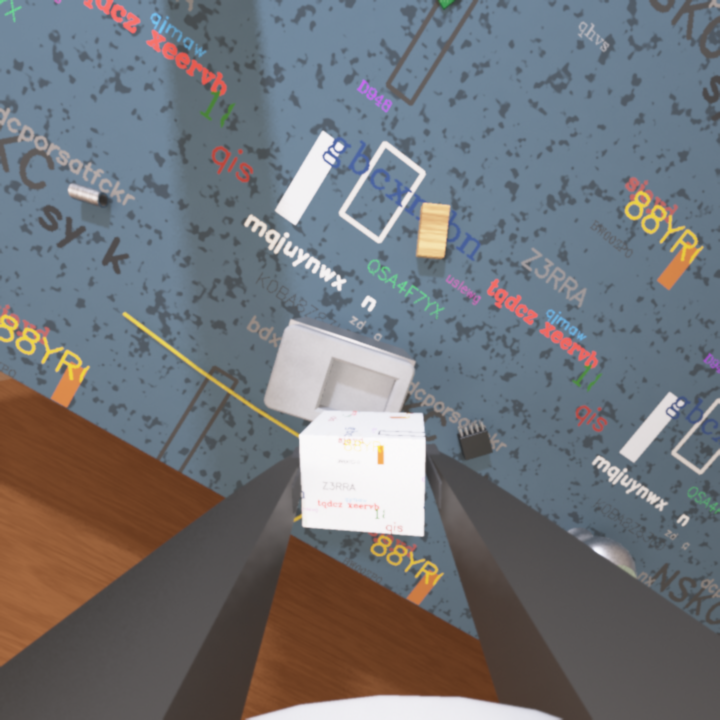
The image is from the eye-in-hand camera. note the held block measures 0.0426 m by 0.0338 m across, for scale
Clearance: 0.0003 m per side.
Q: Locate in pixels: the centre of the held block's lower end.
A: [372, 449]
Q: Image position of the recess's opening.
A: [357, 394]
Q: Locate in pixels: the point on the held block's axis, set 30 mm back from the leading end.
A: [361, 483]
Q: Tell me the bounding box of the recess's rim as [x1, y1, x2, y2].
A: [317, 360, 396, 428]
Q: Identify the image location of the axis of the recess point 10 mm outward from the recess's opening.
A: [356, 399]
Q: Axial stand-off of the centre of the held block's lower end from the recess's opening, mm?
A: 73 mm
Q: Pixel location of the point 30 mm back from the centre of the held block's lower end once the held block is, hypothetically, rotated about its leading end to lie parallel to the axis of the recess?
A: [375, 488]
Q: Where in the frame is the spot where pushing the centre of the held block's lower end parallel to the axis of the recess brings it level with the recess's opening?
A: [368, 401]
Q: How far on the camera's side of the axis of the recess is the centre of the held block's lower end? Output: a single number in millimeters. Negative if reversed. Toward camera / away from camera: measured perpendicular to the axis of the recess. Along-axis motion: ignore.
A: -5
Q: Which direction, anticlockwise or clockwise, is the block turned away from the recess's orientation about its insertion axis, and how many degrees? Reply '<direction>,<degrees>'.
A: anticlockwise,19
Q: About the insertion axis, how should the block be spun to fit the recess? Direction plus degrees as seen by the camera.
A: CW 19°
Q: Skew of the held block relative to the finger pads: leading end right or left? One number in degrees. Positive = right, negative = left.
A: +9
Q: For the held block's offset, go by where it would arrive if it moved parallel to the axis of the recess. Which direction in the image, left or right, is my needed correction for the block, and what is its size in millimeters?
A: Left, 8 mm
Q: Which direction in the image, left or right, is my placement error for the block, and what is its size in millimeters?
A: Right, 8 mm
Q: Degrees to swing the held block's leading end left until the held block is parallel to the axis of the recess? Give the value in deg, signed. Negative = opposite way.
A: +9
